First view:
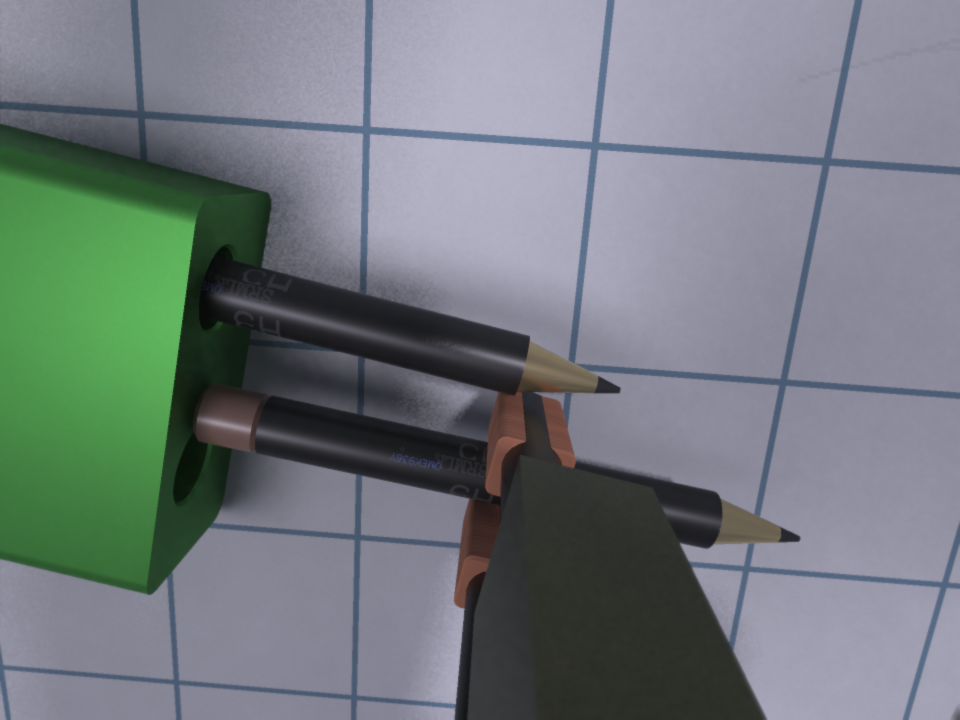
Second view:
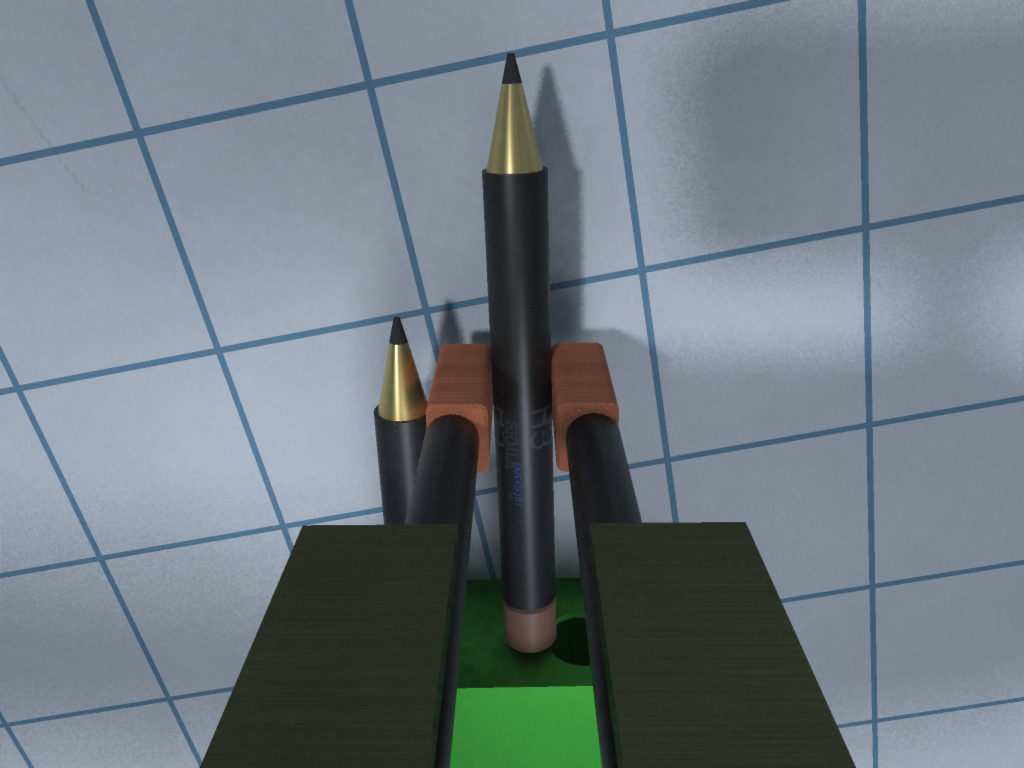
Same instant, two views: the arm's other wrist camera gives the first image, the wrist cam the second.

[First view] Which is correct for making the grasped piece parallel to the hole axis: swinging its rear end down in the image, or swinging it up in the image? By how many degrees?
Down, 2°

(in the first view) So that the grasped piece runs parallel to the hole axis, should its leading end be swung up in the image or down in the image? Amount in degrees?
Up, 2°

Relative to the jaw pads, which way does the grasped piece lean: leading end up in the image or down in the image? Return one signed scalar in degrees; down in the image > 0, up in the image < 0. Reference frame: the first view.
1

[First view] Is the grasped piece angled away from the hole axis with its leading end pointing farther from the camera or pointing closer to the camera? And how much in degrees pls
Closer, 1°

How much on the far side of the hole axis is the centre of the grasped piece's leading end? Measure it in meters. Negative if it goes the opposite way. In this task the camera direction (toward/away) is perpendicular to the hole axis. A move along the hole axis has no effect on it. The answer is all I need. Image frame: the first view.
-0.0052

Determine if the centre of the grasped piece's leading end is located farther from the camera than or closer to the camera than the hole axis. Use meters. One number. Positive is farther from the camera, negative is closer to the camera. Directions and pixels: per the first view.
-0.0052

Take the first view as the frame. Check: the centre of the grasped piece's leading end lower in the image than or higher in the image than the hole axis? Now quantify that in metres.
Higher, 0.0100 m

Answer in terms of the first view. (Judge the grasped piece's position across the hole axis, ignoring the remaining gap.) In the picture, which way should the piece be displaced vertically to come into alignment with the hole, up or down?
Down
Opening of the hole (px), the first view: [194, 464]
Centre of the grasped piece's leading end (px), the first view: [203, 411]
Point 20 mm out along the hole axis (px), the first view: [295, 488]
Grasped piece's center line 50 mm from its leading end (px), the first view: [463, 466]
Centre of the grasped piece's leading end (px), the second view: [530, 638]
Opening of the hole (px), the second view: [582, 638]
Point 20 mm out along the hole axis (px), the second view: [584, 562]
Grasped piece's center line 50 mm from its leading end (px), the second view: [523, 429]
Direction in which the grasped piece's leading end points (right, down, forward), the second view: [0.04, 0.92, 0.38]
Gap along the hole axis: 0.0003 m
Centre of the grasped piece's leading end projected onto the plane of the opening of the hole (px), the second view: [530, 639]
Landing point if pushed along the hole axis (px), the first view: [201, 410]
